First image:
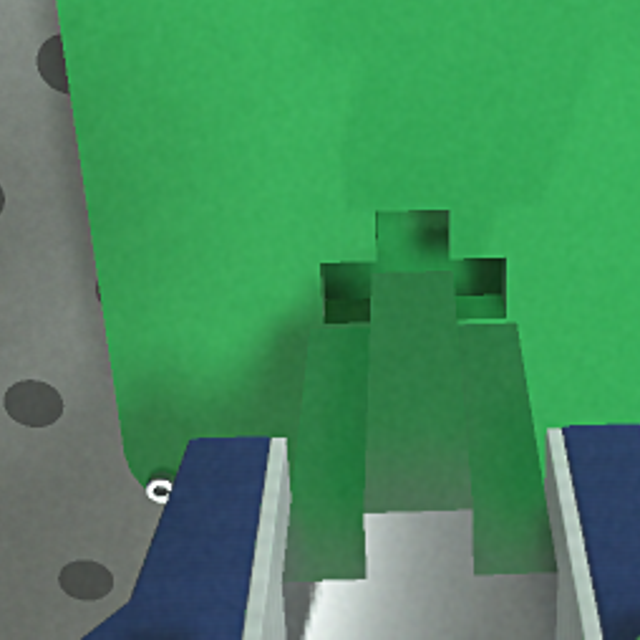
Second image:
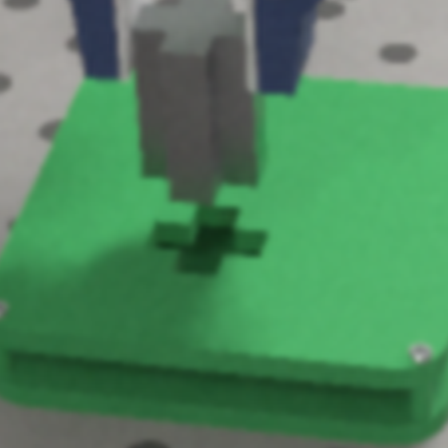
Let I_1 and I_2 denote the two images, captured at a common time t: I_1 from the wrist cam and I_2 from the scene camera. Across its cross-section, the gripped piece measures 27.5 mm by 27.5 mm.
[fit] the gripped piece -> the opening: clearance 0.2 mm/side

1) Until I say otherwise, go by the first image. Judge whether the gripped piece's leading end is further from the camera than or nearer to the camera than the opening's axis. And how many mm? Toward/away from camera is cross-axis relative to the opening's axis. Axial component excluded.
nearer, 2 mm
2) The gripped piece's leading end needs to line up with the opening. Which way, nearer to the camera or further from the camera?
further
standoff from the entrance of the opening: 18 mm
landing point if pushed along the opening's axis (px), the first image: (412, 279)
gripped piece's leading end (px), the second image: (204, 169)
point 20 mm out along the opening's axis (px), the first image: (416, 378)
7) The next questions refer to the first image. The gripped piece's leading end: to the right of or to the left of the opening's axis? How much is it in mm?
0 mm
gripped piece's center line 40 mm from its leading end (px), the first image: (421, 612)
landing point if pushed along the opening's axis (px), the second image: (208, 234)
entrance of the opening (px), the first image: (414, 290)
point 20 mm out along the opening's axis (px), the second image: (203, 169)
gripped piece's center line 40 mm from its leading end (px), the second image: (196, 22)
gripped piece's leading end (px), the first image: (414, 358)
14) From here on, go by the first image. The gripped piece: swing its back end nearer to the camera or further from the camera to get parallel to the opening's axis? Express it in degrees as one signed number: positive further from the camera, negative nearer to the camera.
0
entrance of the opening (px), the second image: (207, 239)
